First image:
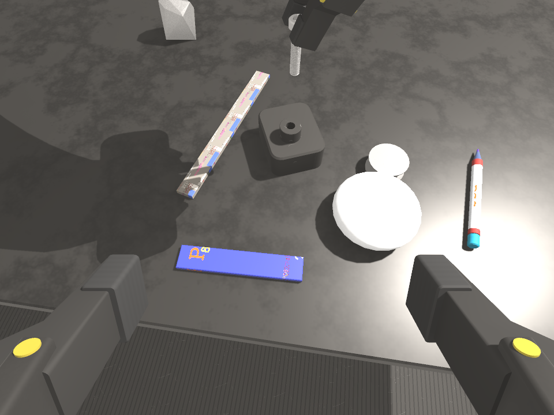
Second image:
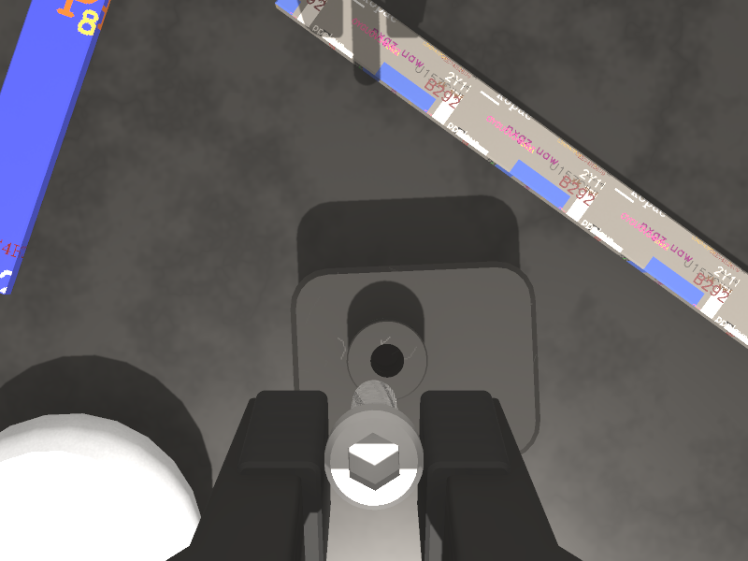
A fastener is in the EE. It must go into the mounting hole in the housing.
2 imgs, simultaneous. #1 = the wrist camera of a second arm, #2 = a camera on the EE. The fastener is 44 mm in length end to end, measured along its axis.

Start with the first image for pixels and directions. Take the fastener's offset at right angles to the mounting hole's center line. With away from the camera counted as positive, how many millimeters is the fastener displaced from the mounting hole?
-3.5 mm

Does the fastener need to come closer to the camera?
No.

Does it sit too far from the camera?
No.

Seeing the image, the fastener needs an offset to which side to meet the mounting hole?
The left
